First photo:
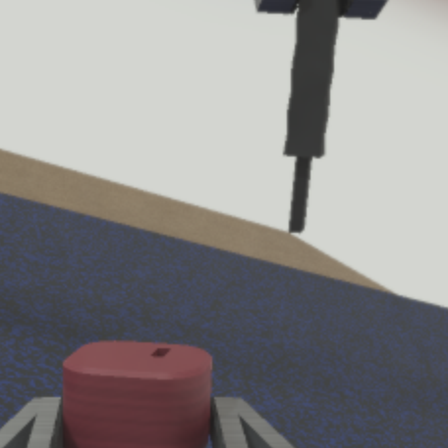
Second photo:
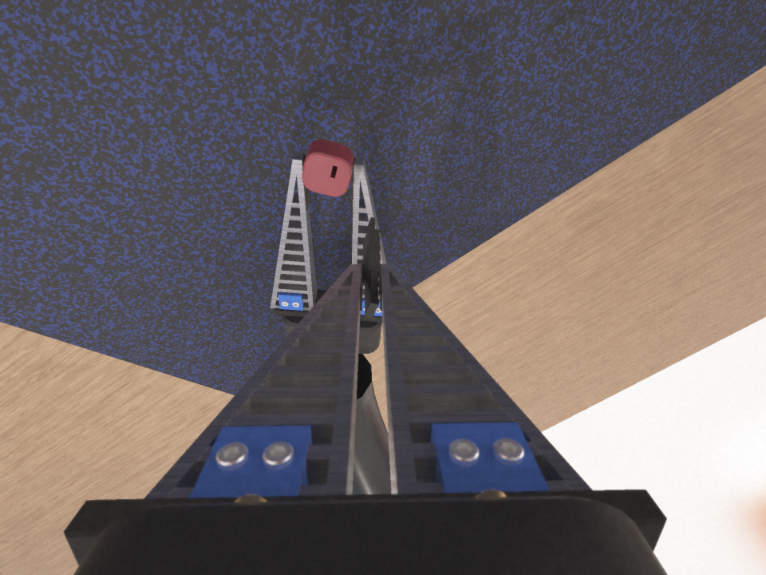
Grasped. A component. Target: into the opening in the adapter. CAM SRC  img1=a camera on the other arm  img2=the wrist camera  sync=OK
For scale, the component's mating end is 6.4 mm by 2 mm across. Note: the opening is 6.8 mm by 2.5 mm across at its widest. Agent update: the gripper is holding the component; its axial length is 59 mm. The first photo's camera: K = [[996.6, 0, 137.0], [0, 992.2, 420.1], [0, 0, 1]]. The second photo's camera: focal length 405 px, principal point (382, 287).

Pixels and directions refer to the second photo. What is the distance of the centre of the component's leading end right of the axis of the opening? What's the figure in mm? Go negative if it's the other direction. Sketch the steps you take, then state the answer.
Tip at (371, 222), opening at (333, 172)
Gap along the axis ≈ 23.3 mm
Pushed straight in, it lands at (372, 196)
Its miss has a component of 41.2 px right
Scale that way ≈ 1.9 px/mm
Offset = 41.2 / 1.9 = 21.7 mm
=> +21.7
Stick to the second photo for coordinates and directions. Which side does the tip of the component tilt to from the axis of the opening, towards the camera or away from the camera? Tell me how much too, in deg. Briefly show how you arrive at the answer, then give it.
If it were straight, the component would be seen about 36° from end-on
It's seen about 37° from end-on
Its back end leans 37 - 36 = 1° away from the camera, so its tip points towards the camera
=> 1 deg towards
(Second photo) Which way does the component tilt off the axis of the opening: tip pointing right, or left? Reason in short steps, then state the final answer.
Tip at (371, 222)
50 mm back along its center line: (371, 295)
If it were straight, that would be at (367, 293)
The difference has a component of 4.5 px right
At about 2.41 px/mm, that's 4.5 / 2.41 = 1.9 mm
Its back end leans asin(1.9 / 50) = 2° that way, so its tip points left
=> left
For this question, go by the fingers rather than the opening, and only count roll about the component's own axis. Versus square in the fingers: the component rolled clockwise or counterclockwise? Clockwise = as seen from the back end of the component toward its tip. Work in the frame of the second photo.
clockwise
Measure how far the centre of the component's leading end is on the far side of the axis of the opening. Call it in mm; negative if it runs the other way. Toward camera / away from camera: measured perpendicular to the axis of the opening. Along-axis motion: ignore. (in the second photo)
+11.3
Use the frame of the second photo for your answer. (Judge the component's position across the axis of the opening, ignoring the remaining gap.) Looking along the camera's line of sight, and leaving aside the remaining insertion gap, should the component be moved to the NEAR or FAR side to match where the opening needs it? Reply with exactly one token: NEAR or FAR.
NEAR
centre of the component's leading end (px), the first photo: (296, 230)
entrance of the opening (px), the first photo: (160, 352)
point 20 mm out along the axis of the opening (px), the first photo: (163, 239)
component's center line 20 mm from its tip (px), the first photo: (310, 98)
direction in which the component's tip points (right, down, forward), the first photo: [-0.05, 0.95, 0.31]
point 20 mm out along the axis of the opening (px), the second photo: (329, 192)
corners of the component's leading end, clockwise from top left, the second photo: (371, 216), (374, 217), (371, 227), (367, 226)
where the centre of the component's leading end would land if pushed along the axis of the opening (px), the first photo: (287, 372)
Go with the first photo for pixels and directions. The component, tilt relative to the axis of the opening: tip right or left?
left
